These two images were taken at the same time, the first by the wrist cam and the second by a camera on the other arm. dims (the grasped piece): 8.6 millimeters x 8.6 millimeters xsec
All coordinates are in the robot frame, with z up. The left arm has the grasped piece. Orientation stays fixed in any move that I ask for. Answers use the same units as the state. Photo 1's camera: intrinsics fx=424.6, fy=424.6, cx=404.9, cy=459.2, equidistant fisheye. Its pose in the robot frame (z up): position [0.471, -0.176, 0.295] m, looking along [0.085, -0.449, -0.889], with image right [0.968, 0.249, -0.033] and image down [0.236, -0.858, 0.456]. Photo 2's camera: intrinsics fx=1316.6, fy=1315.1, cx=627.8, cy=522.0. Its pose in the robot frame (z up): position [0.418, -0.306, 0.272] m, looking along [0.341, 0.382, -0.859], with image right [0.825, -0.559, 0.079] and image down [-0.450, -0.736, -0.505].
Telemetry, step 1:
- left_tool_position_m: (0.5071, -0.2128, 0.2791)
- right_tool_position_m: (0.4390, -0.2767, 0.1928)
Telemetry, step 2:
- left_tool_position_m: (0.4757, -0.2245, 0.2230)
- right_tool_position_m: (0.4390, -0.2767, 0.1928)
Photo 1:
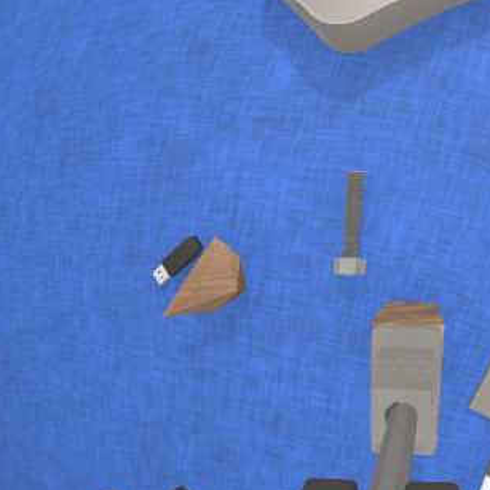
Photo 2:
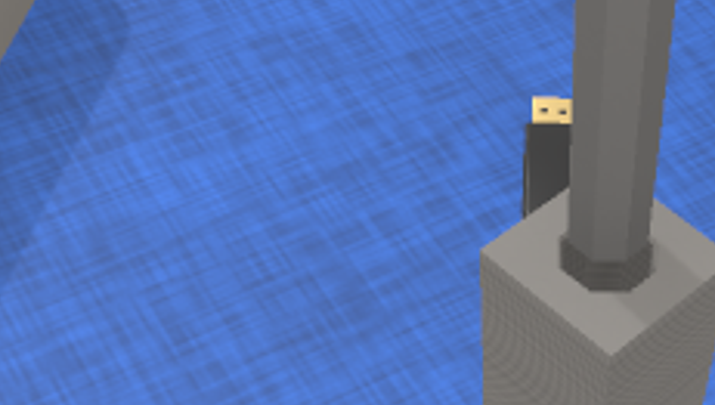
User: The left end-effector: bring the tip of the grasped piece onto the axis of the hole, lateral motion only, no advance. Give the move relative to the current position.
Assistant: (-0.0010, -0.0017, 0.0000)
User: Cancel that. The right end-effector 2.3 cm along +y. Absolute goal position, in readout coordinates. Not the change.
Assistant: (0.4390, -0.2537, 0.1928)
